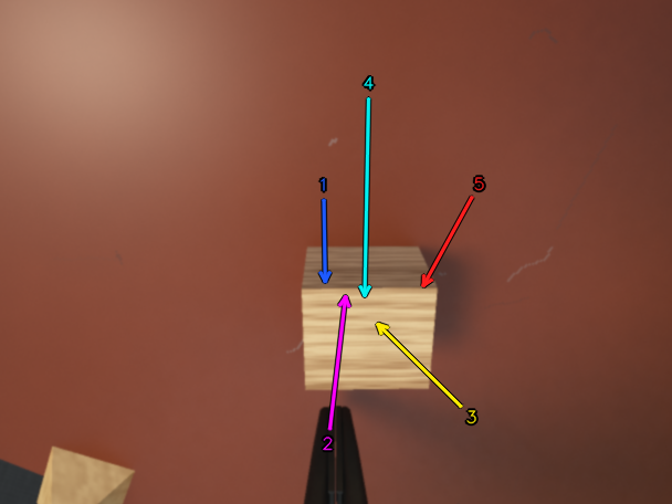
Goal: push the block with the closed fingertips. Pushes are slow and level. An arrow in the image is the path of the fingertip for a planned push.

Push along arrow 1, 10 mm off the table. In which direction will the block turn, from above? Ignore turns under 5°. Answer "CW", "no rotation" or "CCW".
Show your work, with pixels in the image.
The push goes from [323, 200] to [325, 281].
In the image, it goes mostly down.
The center of mass is at [364, 314]. Projected to the push's height, it's at [364, 307].
The push's line passes left of the center of mass.
Pushing down, left of the center of mass, turns it counterclockwise.
Answer: CCW
